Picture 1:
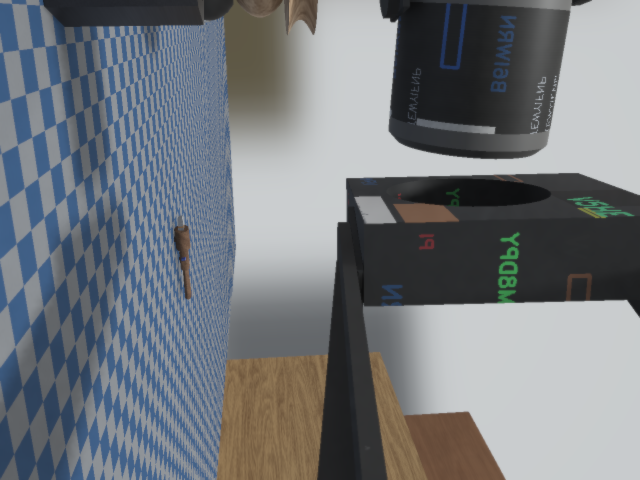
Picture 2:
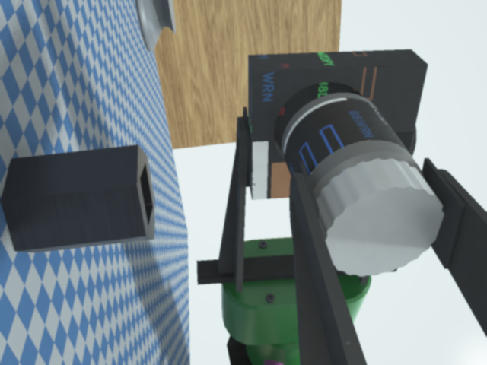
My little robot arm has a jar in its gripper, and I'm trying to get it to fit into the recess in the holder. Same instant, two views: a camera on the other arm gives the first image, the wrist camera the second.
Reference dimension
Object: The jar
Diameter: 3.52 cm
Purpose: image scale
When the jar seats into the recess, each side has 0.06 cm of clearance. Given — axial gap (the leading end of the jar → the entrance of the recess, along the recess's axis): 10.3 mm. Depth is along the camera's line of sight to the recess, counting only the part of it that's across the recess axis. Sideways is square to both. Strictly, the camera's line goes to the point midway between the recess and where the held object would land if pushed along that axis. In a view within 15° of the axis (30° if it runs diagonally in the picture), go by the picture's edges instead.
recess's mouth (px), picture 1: (466, 191)
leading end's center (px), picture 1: (464, 144)
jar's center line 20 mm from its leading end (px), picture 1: (476, 52)
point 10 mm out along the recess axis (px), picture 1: (468, 146)
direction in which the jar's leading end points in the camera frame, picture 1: [-0.05, 0.94, 0.33]
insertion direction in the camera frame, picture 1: [0.02, 0.97, 0.25]
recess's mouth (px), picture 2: (323, 129)
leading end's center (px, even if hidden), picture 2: (330, 135)
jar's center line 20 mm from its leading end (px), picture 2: (349, 170)
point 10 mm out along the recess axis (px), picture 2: (329, 142)
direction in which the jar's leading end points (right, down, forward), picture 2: [-0.16, -0.62, 0.77]
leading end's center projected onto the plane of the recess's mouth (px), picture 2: (323, 122)
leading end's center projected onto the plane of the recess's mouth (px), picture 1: (463, 188)
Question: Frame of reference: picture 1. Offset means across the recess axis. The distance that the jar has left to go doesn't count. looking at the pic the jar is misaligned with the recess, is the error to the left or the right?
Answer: to the left
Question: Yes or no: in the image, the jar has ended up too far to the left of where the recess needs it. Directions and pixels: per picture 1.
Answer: Yes
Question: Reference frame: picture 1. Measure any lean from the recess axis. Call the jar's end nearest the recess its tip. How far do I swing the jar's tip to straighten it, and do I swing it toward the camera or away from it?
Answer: 4°, toward the camera
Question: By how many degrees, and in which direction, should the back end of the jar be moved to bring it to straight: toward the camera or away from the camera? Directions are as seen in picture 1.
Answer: 4°, away from the camera
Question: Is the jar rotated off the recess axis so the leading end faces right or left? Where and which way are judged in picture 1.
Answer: left
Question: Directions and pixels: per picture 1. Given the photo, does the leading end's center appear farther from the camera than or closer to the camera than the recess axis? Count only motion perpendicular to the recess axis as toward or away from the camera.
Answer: farther
